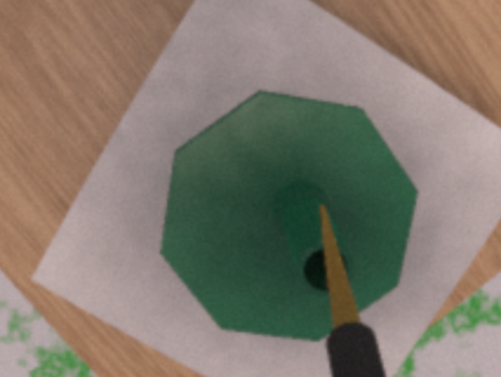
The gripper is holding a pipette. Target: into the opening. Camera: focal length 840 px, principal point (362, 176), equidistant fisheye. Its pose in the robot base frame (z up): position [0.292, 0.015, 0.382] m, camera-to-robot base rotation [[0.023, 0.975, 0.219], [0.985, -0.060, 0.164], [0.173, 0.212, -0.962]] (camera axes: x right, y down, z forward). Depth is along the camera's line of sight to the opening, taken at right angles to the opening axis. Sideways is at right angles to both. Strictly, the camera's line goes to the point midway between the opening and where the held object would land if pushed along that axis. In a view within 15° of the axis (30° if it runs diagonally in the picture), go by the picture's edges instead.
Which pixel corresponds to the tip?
(322, 207)

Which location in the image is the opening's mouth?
(326, 269)

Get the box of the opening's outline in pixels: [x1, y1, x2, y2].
[303, 248, 348, 290]

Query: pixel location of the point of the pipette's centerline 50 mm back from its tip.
(348, 329)

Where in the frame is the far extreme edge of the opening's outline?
(335, 288)

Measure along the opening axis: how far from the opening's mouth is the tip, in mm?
12 mm

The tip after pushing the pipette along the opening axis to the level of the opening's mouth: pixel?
(316, 196)

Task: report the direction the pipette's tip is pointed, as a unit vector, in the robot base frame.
[-0.25, 0.03, -0.97]

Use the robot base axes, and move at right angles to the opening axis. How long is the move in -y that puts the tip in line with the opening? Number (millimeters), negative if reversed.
-2

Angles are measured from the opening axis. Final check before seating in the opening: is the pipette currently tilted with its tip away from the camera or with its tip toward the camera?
It is tilted with its tip 13° toward the camera.

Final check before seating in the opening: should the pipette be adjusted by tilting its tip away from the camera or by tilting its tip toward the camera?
It should be adjusted by tilting its tip 13° away from the camera.

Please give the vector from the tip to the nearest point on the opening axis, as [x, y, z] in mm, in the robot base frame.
[20.5, 1.8, 0.0]

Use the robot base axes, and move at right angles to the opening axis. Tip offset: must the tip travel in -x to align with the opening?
No

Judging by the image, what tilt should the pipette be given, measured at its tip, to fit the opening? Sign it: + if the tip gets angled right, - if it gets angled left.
-7°

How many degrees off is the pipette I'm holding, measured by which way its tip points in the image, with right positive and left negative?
7°

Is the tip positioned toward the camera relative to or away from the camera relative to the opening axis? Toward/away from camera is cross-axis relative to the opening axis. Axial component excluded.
Toward

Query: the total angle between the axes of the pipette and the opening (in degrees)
15°
